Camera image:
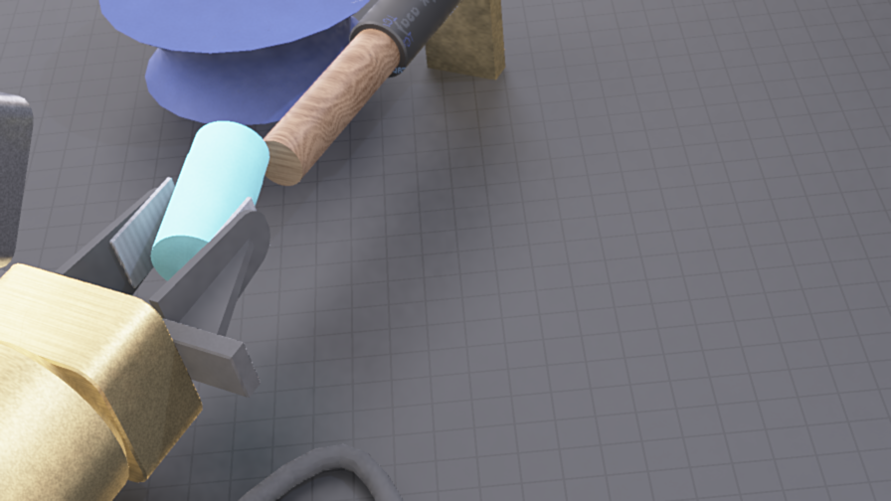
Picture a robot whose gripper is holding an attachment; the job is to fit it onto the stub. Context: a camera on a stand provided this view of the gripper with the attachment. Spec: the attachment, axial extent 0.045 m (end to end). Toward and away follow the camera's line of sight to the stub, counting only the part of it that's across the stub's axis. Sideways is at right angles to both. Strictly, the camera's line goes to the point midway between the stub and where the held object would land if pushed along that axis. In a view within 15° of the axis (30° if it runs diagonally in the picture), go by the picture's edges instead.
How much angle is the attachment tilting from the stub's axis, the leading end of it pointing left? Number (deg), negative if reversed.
+16
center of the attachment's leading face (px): [232, 149]
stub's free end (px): [278, 163]
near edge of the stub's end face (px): [291, 149]
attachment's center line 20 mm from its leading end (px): [215, 197]
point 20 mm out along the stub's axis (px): [244, 202]
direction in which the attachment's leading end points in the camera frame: [0.15, -0.72, 0.68]
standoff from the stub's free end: 6.3 mm
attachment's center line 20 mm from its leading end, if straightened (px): [195, 188]
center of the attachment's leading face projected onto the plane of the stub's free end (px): [243, 137]
